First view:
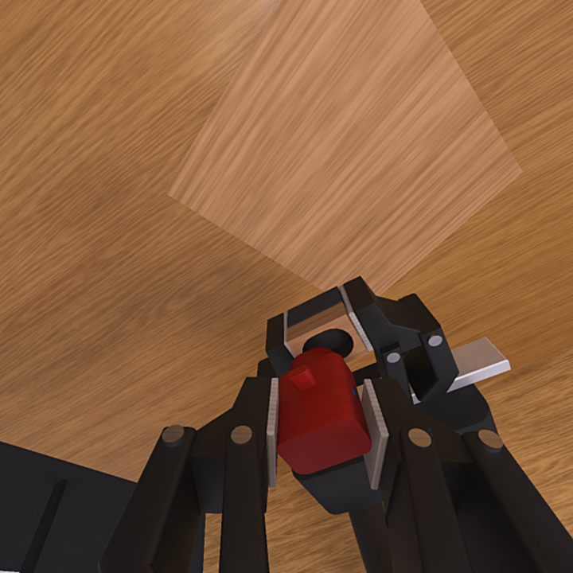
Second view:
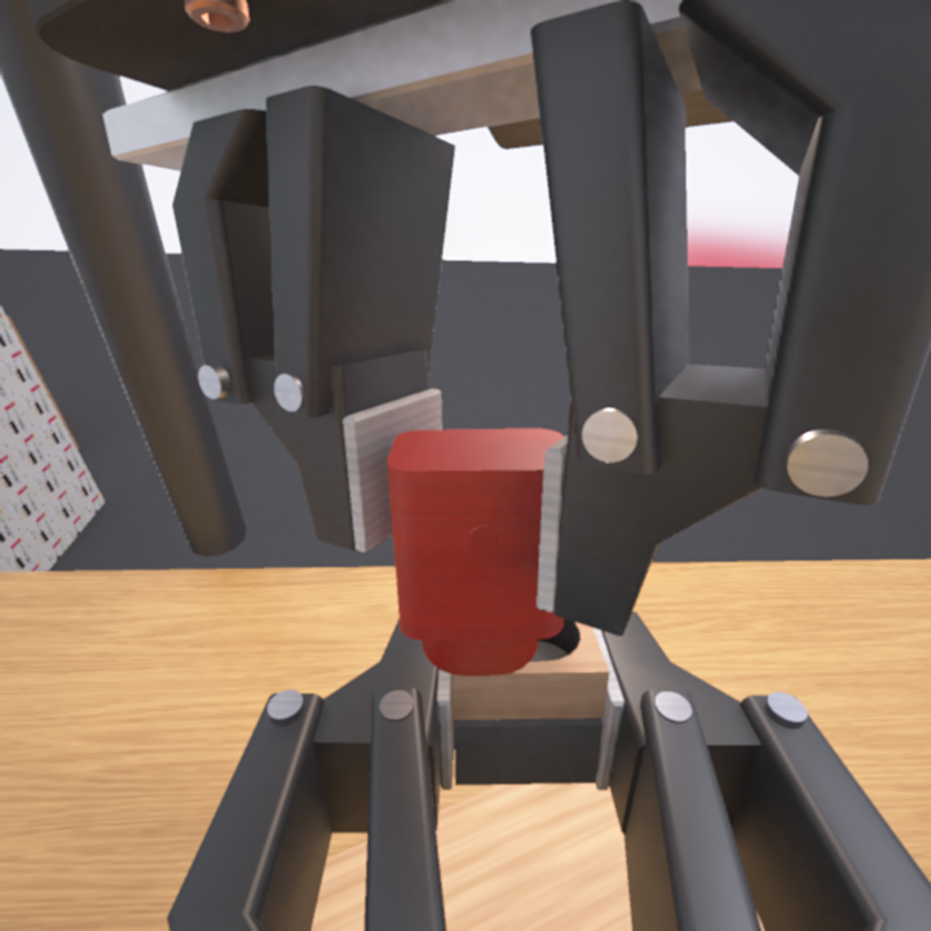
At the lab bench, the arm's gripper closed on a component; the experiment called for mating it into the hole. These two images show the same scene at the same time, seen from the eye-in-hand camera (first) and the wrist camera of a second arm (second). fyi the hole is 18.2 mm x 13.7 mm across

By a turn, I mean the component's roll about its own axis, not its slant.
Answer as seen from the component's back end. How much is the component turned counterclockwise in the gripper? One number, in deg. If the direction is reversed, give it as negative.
+30

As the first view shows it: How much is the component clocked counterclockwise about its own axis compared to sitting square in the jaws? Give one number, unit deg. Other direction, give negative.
+30

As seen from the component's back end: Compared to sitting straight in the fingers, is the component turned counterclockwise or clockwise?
Counterclockwise
